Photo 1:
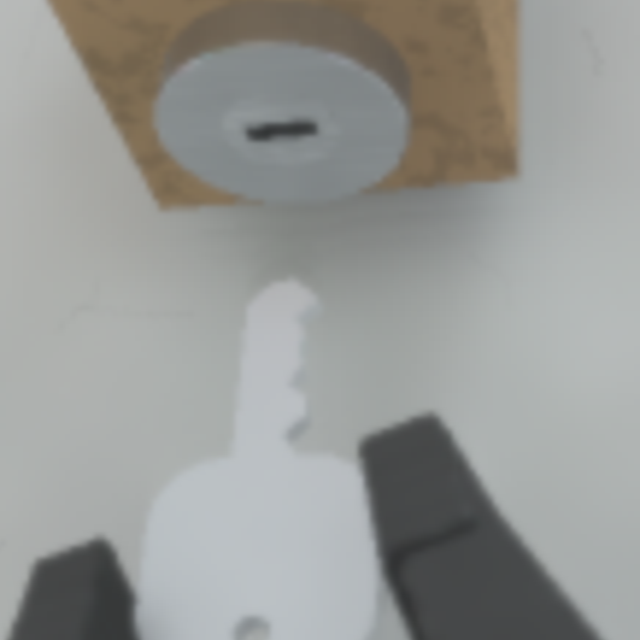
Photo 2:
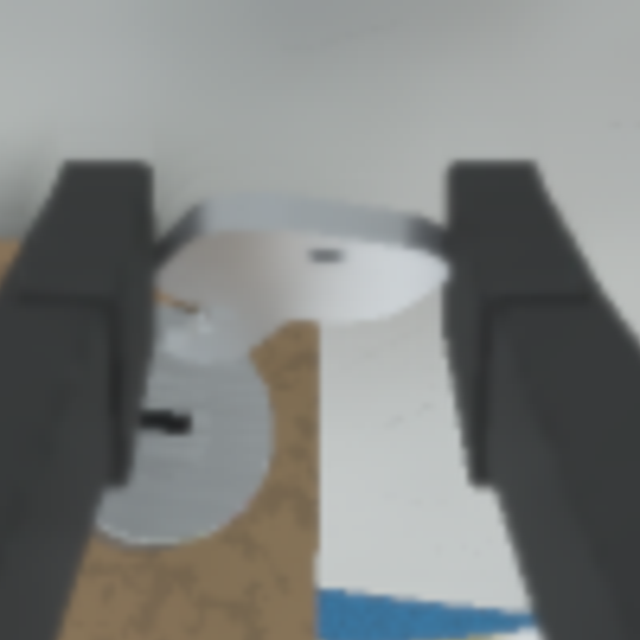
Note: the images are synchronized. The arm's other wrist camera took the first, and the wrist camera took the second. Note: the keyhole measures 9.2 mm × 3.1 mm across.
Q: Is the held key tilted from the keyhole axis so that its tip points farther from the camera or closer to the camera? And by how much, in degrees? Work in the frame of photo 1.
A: 0 degrees
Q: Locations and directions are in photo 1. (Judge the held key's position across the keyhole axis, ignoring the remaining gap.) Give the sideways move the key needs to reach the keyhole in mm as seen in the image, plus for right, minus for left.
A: -3 mm
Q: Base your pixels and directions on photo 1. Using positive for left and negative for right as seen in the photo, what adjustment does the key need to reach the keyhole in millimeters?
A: +3 mm
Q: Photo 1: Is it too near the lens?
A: No
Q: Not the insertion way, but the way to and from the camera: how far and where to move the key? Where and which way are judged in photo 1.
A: 3 mm closer to the camera
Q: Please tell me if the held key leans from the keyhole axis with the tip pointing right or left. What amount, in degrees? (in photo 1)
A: 1 degree left
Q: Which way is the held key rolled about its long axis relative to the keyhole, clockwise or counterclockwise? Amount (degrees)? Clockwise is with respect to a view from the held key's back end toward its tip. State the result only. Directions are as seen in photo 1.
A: 1 degree clockwise
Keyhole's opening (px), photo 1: [281, 130]
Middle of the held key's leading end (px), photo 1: [287, 286]
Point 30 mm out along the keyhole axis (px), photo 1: [258, 334]
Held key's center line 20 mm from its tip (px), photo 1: [274, 434]
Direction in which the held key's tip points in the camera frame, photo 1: [0.08, -0.81, 0.58]
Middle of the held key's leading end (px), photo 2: [193, 351]
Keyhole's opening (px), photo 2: [156, 421]
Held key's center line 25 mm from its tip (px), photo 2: [261, 294]
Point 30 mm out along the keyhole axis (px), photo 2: [230, 366]
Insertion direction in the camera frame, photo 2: [-0.35, 0.47, 0.81]
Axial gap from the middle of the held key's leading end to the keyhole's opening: 21 mm
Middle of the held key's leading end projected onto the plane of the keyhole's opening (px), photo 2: [144, 390]
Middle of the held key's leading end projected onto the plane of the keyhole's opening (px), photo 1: [301, 147]
